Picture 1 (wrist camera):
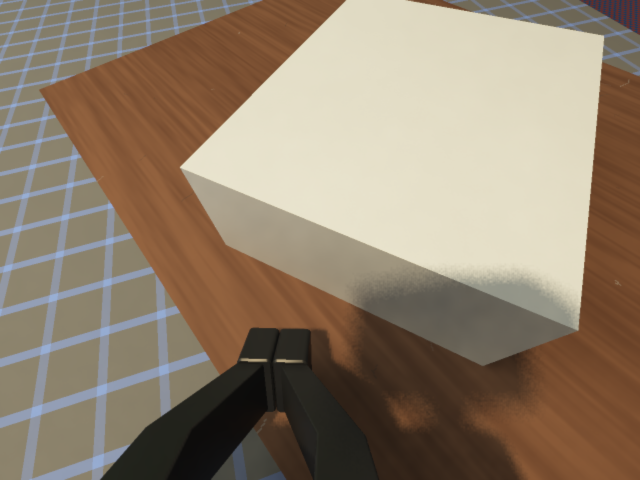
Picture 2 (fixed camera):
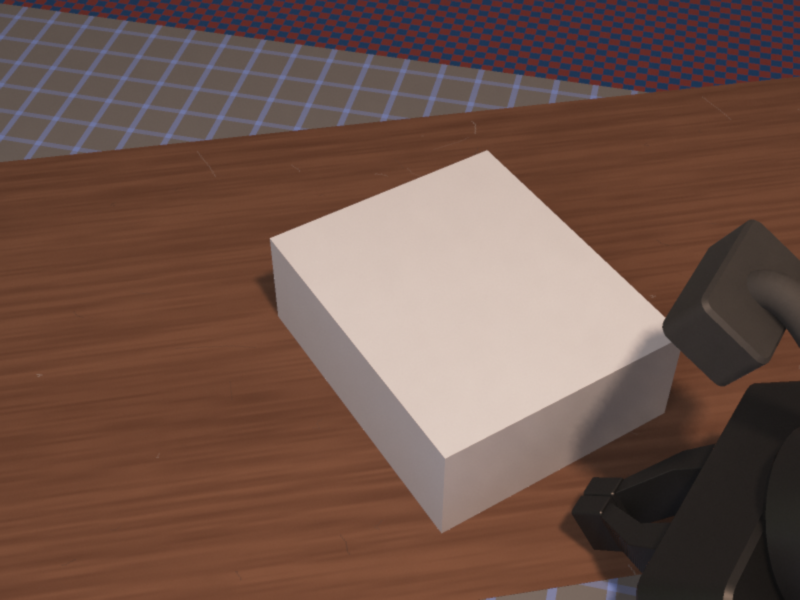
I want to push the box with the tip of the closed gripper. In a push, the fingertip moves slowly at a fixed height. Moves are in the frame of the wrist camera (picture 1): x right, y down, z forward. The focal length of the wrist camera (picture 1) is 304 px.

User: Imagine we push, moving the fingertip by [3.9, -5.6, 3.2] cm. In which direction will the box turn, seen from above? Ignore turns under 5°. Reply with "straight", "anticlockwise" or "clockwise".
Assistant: straight

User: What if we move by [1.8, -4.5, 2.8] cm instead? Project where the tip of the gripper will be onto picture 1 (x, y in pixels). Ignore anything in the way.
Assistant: [329, 230]
